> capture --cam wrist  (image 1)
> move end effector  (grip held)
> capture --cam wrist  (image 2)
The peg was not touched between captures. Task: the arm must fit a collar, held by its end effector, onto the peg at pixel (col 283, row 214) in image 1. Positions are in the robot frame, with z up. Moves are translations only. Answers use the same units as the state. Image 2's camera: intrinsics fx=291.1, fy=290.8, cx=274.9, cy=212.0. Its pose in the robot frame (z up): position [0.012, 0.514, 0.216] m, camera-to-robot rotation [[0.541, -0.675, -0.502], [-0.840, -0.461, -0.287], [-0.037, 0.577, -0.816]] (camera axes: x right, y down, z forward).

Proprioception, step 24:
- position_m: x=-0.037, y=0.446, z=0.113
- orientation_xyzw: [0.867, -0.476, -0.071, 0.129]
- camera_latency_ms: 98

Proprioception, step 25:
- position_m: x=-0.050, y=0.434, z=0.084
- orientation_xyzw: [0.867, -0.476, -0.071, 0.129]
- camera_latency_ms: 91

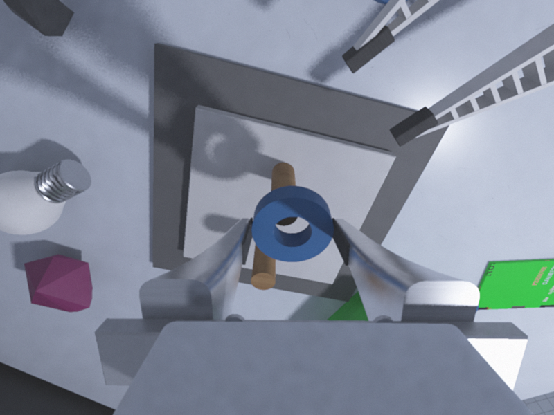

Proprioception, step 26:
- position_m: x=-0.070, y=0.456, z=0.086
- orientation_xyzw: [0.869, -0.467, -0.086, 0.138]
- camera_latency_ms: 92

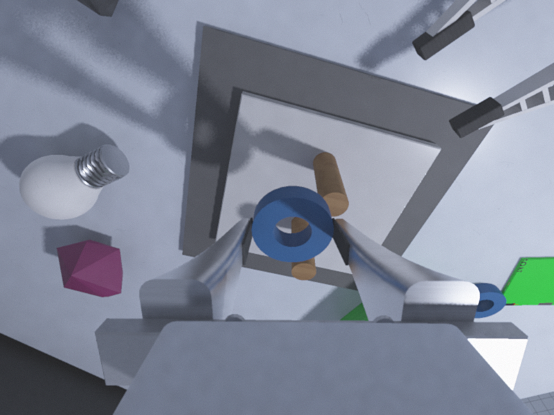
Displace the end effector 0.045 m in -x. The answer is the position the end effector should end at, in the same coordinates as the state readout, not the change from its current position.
x=-0.115, y=0.456, z=0.086
